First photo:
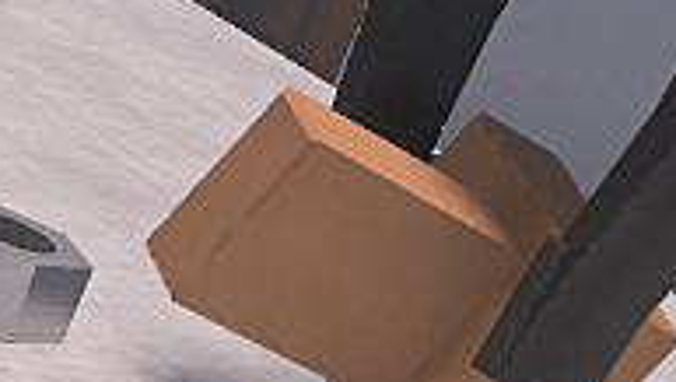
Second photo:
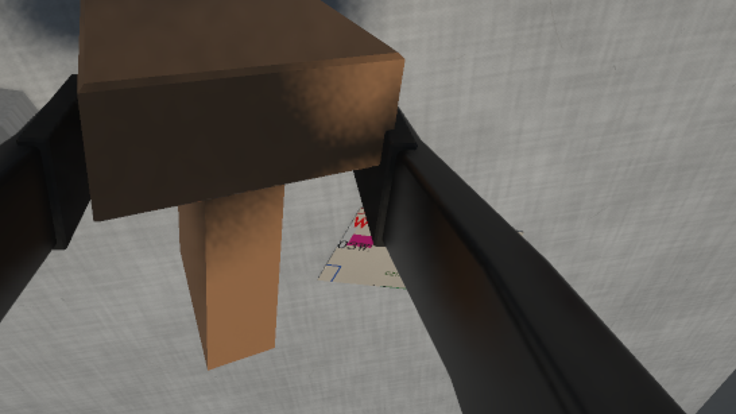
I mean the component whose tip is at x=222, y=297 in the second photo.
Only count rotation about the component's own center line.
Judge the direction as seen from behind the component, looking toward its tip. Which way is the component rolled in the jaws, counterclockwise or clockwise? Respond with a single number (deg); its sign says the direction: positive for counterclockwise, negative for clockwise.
+17.8

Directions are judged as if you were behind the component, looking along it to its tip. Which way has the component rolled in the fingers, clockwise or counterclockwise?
Counterclockwise

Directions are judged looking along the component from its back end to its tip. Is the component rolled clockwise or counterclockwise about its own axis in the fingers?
Counterclockwise

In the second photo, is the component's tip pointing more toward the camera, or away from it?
Away

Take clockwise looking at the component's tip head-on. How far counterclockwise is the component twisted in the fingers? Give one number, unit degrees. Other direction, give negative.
-17.8
